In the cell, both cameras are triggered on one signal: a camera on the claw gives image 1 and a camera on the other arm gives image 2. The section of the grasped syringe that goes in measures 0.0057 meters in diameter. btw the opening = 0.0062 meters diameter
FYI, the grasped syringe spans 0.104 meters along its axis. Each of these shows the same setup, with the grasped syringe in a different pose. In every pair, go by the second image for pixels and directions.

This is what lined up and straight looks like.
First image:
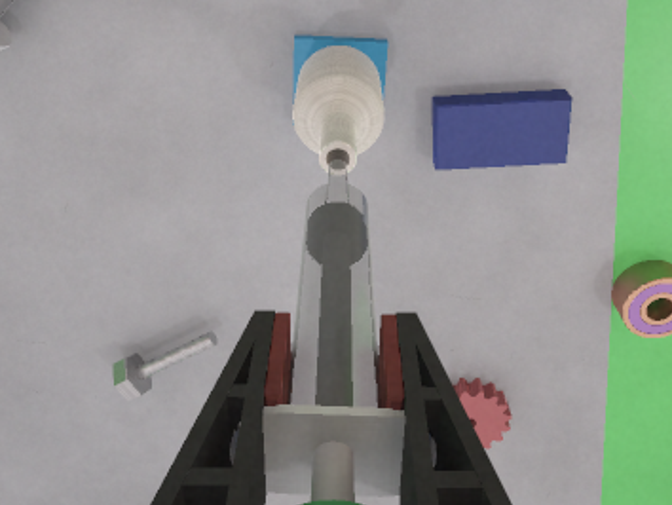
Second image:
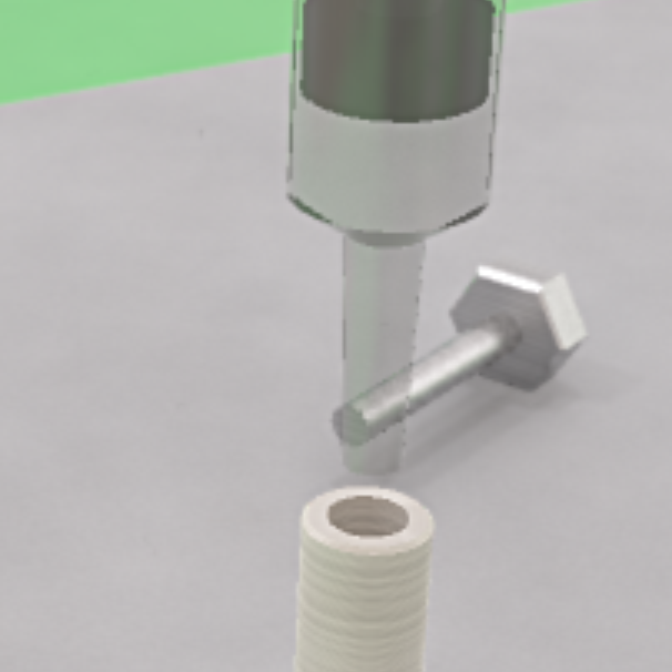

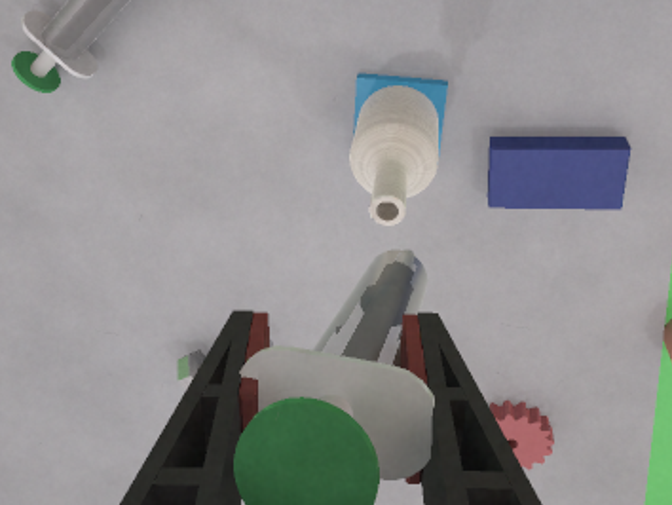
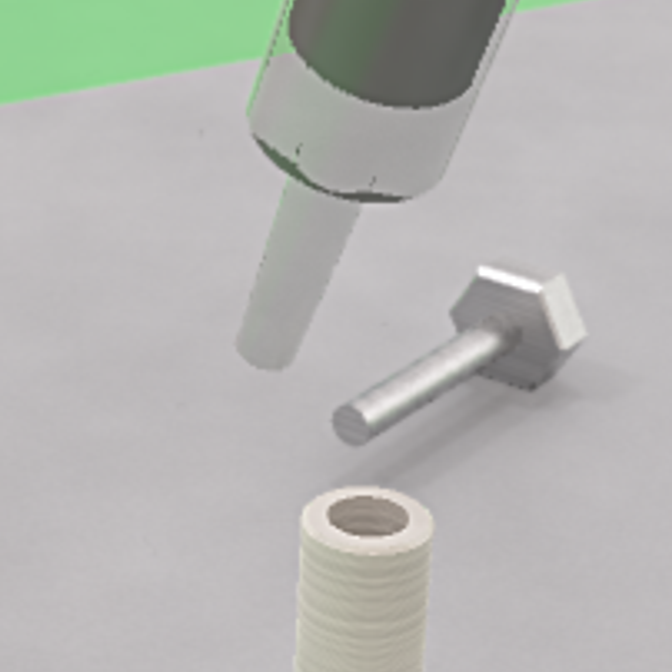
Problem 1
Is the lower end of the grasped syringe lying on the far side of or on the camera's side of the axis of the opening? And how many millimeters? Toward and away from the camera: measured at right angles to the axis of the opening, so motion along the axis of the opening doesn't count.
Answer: Far side, 2.8 mm
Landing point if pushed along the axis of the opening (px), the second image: [259, 492]
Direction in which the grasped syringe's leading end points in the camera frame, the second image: [-0.18, 0.67, 0.72]

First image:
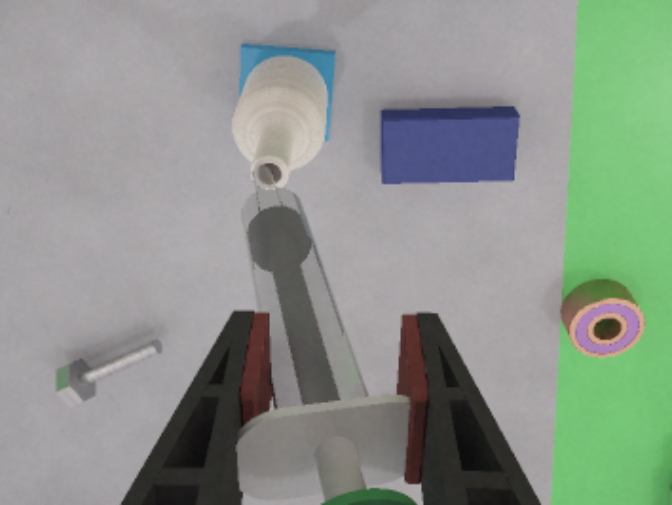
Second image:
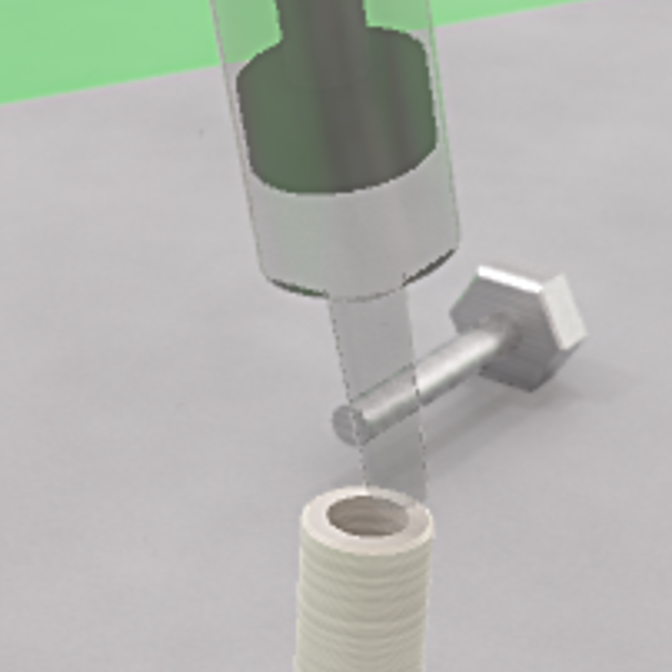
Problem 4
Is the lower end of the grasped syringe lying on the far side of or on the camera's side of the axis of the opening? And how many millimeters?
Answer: Camera's side, 0.3 mm
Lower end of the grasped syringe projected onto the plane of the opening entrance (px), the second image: [396, 520]
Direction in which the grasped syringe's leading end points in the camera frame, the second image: [0.22, 0.83, 0.52]

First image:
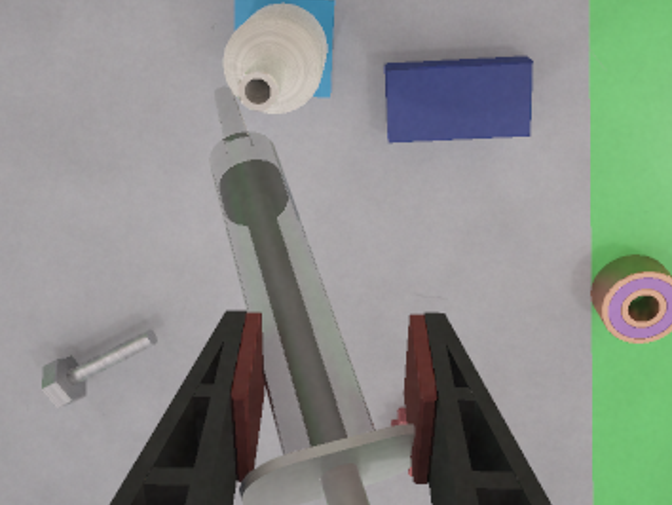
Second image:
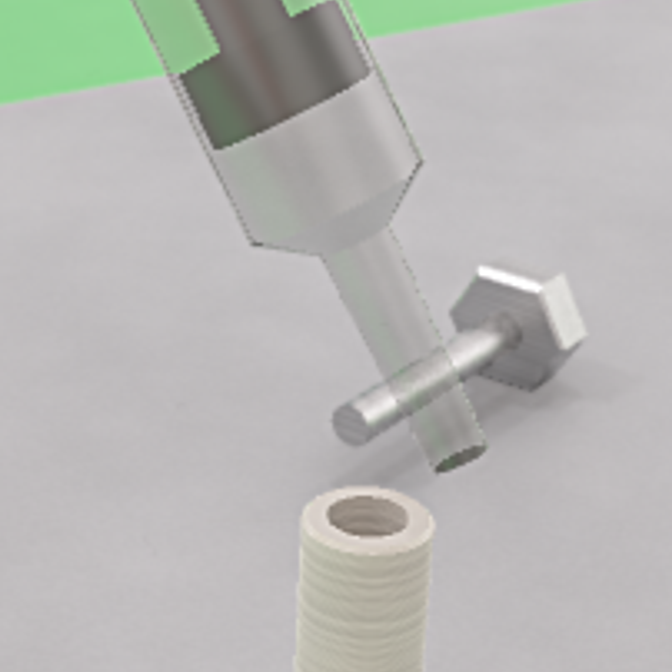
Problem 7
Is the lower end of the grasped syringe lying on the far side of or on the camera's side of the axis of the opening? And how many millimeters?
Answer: Far side, 3.4 mm
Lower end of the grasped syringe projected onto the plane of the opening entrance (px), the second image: [457, 500]
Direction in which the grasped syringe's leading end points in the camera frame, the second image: [0.45, 0.89, 0.12]

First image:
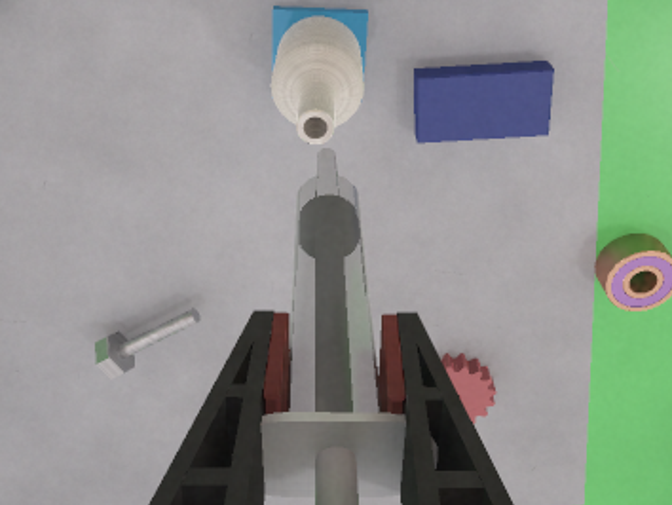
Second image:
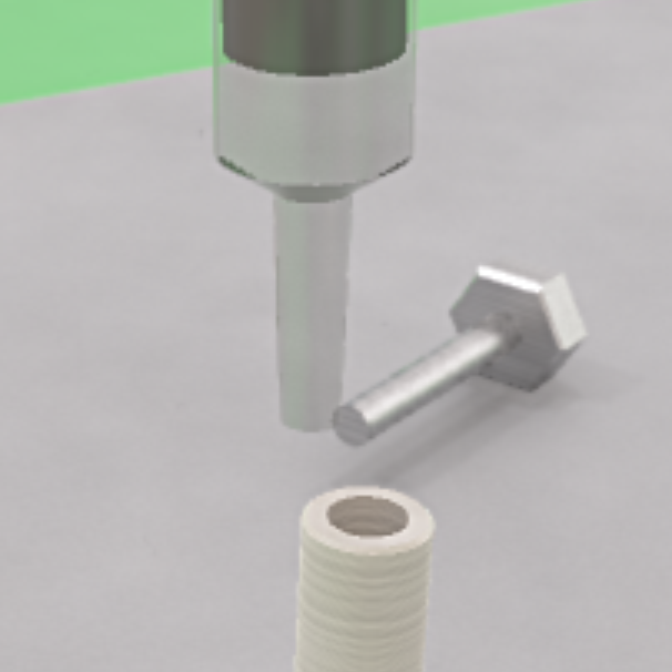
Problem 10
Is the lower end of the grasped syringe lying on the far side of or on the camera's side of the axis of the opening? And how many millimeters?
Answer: Far side, 3.1 mm
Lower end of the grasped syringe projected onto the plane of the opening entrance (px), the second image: [306, 492]
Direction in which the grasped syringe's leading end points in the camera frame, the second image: [0.05, 0.90, 0.44]
